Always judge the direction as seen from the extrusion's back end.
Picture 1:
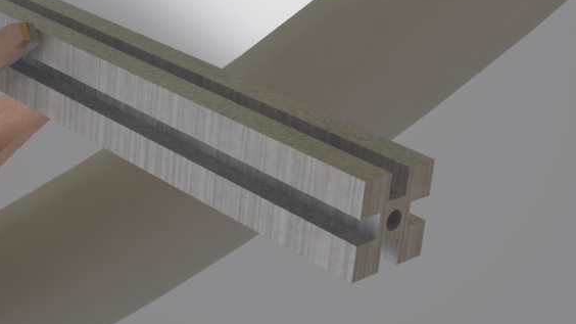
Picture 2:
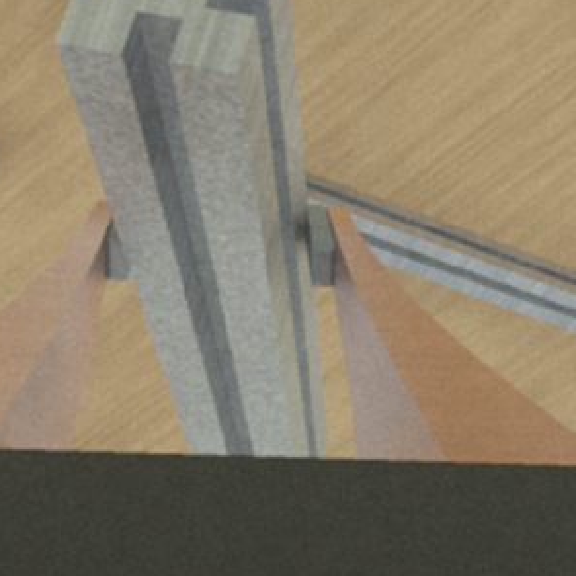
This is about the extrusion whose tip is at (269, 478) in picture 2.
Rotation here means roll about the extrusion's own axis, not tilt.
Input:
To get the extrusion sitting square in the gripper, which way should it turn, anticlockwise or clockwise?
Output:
Anticlockwise

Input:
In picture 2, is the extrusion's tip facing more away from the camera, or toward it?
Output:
Away
